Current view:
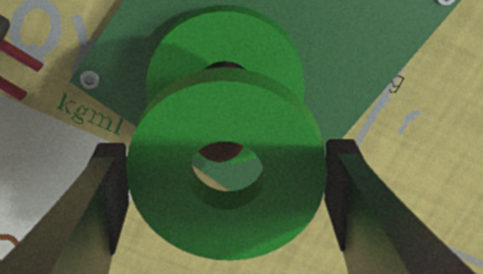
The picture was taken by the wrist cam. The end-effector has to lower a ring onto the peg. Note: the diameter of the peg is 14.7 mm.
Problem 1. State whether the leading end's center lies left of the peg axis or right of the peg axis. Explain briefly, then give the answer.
Leading end at [227, 158], peg at [218, 141]
Gap along the axis ≈ 3.2 mm
Pushed straight on, it lands at [228, 154]
Its miss has a component of 10.7 px right
Scale that way ≈ 3.55 px/mm
Offset = 10.7 / 3.55 = 3.0 mm
So: right
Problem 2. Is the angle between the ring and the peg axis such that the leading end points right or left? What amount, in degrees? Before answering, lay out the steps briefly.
Leading end at [227, 158]
10 mm back along its center line: [225, 174]
If it were straight, that would be at [226, 173]
The difference has a component of 0.4 px left
At about 3.75 px/mm, that's 0.4 / 3.75 = 0.1 mm
Its tail end leans asin(0.1 / 10) = 1° that way, so its leading end points right
So: right, 1°
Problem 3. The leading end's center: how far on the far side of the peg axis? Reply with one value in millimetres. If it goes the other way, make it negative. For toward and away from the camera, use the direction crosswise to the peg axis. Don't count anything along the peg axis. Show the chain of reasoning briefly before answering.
Leading end at [227, 158], peg at [218, 141]
Gap along the axis ≈ 3.2 mm
Pushed straight on, it lands at [228, 154]
Its miss has a component of 11.9 px away from the camera
Scale that way ≈ 3.28 px/mm
Offset = 11.9 / 3.28 = 3.6 mm
So: +3.6
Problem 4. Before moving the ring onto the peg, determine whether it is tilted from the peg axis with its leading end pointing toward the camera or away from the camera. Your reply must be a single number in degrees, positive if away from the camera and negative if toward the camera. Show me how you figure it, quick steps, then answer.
If it were straight, the ring would be seen about 23° from end-on
It's seen about 26° from end-on
Its tail end leans 26 - 23 = 3° away from the camera, so its leading end points toward the camera
So: -3
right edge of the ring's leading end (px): [322, 169]
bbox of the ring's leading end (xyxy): [132, 67, 323, 240]
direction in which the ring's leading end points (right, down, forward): [0.06, -0.43, 0.90]
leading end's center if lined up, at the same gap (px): [218, 145]
